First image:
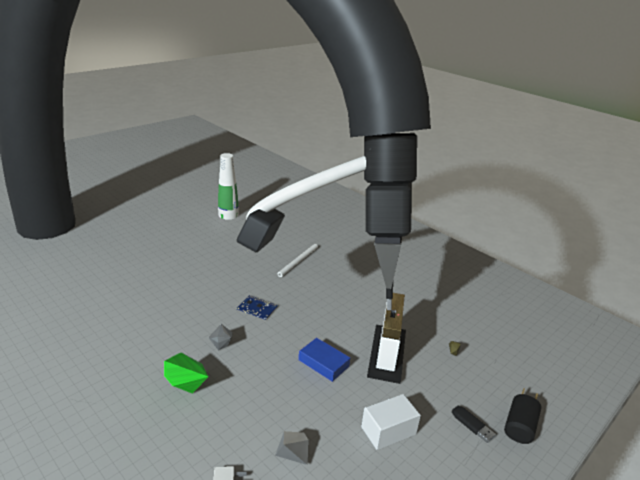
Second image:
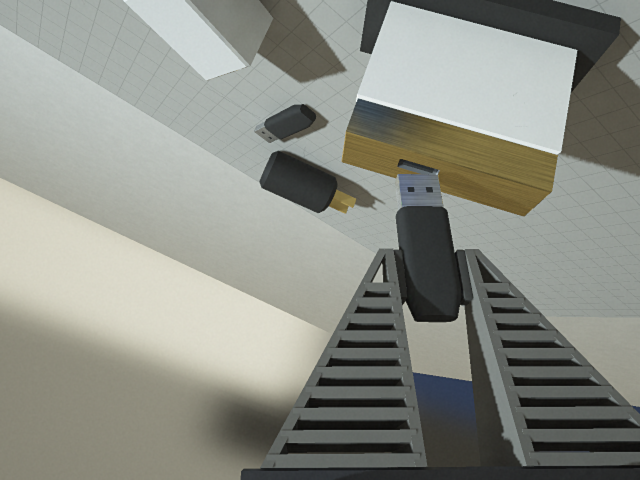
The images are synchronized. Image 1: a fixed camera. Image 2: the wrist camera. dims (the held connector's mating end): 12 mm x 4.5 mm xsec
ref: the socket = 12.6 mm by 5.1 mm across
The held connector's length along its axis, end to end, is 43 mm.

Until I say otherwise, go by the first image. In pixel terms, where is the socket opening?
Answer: (393, 313)
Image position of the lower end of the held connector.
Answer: (389, 308)
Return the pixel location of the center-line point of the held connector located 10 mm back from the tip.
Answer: (389, 299)
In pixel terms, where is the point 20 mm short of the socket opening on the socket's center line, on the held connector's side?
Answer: (395, 298)
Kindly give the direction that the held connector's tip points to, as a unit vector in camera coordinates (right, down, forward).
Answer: [0.02, 0.98, 0.20]
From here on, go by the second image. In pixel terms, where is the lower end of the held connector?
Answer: (416, 178)
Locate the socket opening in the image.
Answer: (418, 168)
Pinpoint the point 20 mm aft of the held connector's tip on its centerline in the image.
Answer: (424, 237)
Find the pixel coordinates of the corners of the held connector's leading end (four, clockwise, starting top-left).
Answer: (397, 173), (438, 173), (434, 182), (394, 182)
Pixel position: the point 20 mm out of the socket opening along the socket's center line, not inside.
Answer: (401, 224)
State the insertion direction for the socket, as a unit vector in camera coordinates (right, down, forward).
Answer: [0.31, -0.89, 0.34]
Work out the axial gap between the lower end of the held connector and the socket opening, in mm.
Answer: 6
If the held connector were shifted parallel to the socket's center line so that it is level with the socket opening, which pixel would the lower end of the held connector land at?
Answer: (421, 160)
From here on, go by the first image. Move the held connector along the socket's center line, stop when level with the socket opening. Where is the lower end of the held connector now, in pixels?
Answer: (388, 313)
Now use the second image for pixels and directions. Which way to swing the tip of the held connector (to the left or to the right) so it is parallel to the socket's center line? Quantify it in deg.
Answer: 19° right
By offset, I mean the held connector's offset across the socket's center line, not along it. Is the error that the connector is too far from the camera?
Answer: No
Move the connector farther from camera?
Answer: Yes
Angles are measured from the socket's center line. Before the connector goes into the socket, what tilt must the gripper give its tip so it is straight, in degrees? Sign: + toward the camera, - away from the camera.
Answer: +7°
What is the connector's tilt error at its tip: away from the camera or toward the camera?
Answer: The tip is off by 7° away from the camera.
